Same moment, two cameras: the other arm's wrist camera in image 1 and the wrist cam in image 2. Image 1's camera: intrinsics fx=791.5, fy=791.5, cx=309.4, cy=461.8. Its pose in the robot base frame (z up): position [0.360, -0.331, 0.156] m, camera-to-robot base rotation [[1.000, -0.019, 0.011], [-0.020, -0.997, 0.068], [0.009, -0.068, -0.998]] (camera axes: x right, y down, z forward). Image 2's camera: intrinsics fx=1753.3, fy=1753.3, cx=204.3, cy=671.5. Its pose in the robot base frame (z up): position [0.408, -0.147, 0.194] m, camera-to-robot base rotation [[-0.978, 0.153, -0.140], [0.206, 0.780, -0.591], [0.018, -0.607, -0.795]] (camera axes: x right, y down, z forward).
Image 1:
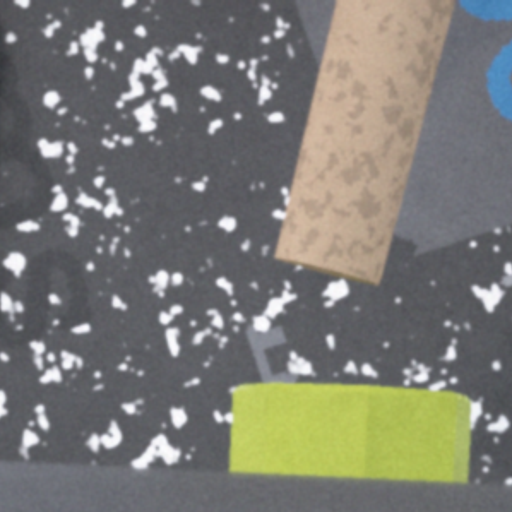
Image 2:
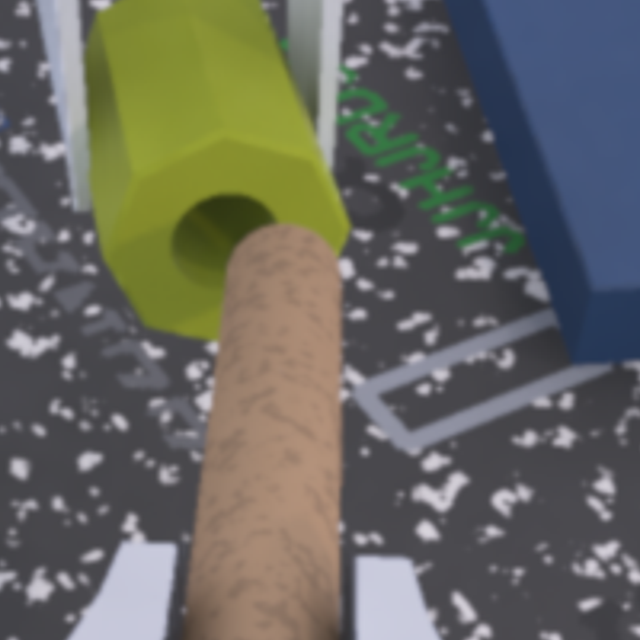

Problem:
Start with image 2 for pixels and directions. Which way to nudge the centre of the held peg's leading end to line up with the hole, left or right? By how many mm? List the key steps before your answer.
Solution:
Tip at (283, 278), hole at (225, 242)
Gap along the axis ≈ 14.2 mm
Pushed straight in, it lands at (263, 212)
Its miss has a component of 44.7 px right
Scale that way ≈ 8.22 px/mm
Offset = 44.7 / 8.22 = 5.4 mm
Answer: 5.4 mm left

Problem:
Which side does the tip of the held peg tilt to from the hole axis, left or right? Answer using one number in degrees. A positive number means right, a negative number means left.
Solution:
9

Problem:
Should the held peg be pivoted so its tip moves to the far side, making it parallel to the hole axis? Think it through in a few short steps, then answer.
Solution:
Tip at (283, 278)
50 mm back along its center line: (268, 509)
If it were straight, that would be at (373, 567)
The difference has a component of 73.8 px to the near side
At about 7.7 px/mm, that's 73.8 / 7.7 = 9.6 mm
Its tail end leans asin(9.6 / 50) = 11° that way, so its tip points to the far side
Answer: no

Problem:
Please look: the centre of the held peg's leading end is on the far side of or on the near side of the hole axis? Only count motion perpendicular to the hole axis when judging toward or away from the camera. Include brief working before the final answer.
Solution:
Image 2: tip at (283, 278), hole at (225, 242)
Image 1: tip at (327, 271), hole at (356, 390)
Let g be the gap along the axis, d the offset away from image 2's camera, and s the offset to the right in image 2
s ≈ 5.4 mm
In image 2 it looks 5.7 mm out along the axis: 0.55 g + 0.84 d - 0.02 s = 5.7
In image 1 it looks 14.4 mm out along the axis: 1.0 g - 0.04 d + 0.01 s = 14.4
Solving: g = 14.2 mm, d = -2.4 mm
Answer: near side
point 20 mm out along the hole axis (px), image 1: (364, 233)
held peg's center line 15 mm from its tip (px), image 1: (358, 146)
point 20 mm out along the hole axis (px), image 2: (251, 337)
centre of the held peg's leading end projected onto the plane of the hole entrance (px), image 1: (321, 387)

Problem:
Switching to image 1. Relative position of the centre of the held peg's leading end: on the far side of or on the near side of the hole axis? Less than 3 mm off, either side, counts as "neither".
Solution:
near side

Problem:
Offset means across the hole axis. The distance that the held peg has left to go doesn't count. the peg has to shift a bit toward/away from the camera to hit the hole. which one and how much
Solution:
away, 3.9 mm
